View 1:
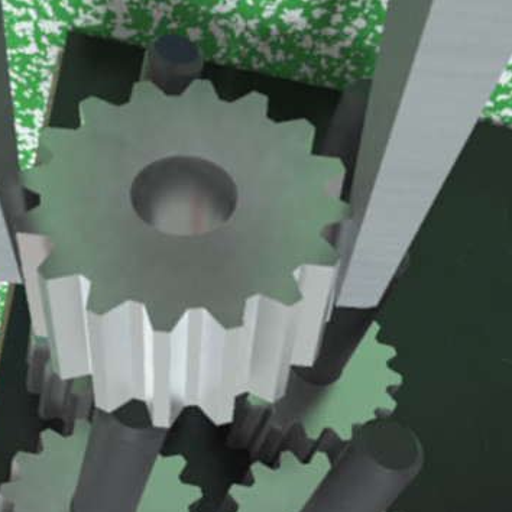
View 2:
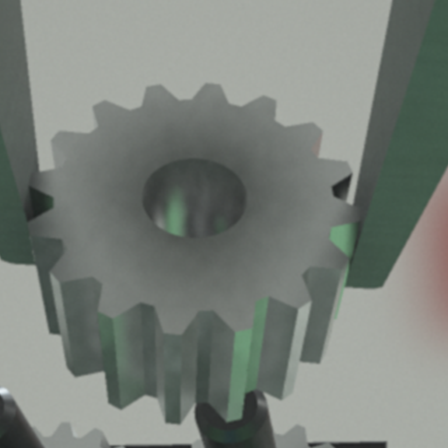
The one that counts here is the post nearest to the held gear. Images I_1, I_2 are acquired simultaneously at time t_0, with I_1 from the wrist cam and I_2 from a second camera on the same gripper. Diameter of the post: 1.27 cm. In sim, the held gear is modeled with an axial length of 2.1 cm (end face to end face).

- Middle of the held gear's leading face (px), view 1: (181, 298)
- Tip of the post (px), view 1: (136, 403)
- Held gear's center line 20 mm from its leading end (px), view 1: (183, 201)
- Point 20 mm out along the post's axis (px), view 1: (158, 336)
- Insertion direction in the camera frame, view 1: [-0.22, 0.53, 0.82]
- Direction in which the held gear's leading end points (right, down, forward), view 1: [-0.04, 0.54, 0.84]
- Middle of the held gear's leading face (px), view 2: (192, 297)
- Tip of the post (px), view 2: (229, 405)
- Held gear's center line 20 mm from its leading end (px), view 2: (194, 203)
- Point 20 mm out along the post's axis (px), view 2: (212, 340)
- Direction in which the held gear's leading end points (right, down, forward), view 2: [-0.04, 0.54, 0.84]
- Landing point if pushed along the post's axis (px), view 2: (221, 403)
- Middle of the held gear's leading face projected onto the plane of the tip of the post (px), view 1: (144, 407)
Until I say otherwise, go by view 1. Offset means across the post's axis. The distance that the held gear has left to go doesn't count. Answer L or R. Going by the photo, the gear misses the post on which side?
R
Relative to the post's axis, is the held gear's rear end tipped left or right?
Left
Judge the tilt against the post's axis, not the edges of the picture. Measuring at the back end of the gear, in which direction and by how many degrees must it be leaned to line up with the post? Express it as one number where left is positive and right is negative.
-10°
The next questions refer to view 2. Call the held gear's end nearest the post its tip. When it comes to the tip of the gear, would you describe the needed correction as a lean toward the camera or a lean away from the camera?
Toward
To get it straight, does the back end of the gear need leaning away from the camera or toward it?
Away from the camera
